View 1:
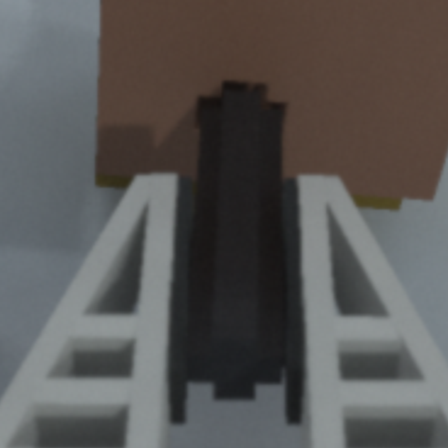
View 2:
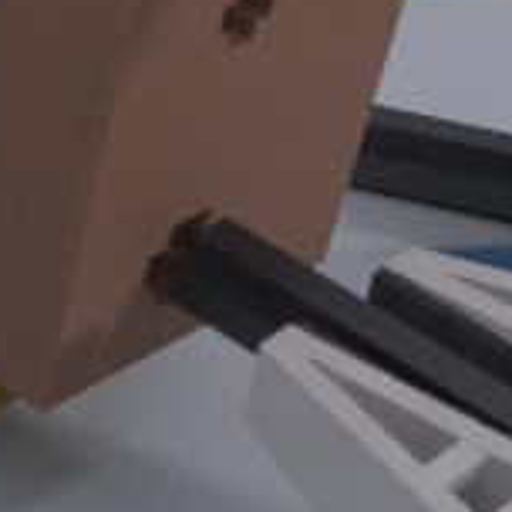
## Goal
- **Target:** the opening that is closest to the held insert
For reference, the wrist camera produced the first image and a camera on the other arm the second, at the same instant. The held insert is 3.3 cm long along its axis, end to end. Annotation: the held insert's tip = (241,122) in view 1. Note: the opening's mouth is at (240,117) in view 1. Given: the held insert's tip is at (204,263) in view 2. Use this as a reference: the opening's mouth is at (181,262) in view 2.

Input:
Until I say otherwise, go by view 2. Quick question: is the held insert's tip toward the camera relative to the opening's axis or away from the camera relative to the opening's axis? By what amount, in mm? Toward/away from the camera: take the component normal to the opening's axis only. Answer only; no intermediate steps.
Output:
0.8 mm toward
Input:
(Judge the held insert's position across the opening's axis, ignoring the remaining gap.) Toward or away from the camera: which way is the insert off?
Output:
Toward the camera
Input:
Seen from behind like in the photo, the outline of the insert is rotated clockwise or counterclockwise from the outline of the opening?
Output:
counterclockwise
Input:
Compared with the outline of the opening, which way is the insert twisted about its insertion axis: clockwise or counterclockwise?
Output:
It's twisted counterclockwise.
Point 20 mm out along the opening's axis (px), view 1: (239,254)
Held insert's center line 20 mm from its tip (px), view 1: (237,259)
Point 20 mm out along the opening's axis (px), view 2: (360,376)
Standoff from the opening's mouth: 2.3 mm
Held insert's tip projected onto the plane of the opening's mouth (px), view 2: (184,250)
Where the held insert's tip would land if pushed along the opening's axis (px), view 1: (241,108)
